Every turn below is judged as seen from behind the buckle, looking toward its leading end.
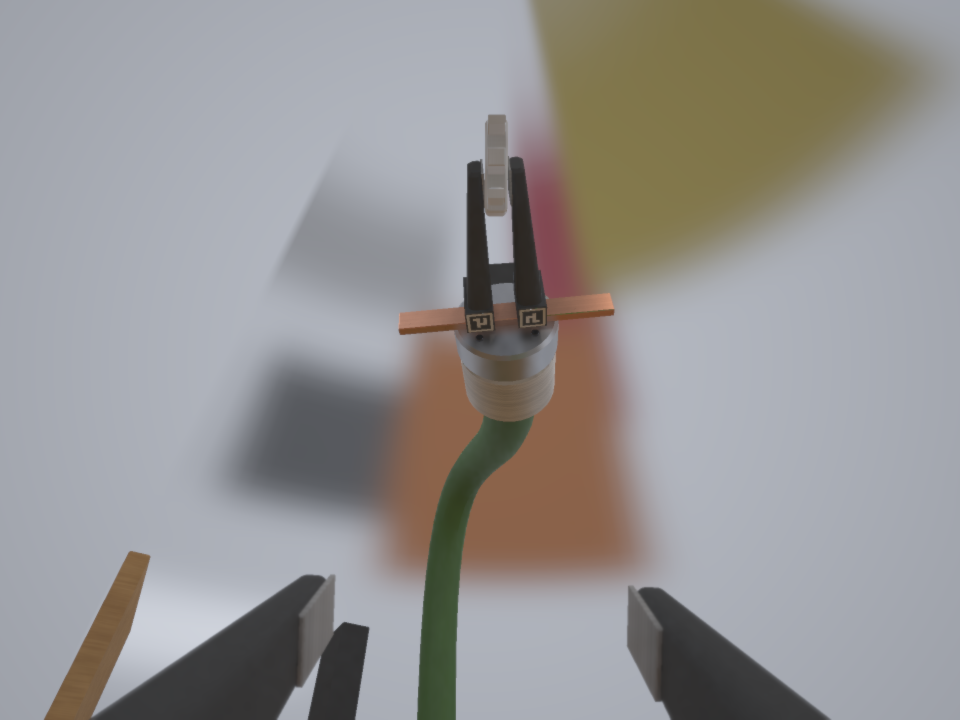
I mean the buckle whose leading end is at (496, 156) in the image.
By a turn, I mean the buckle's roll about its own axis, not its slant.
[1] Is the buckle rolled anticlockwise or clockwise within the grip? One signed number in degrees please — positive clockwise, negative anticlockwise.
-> -6
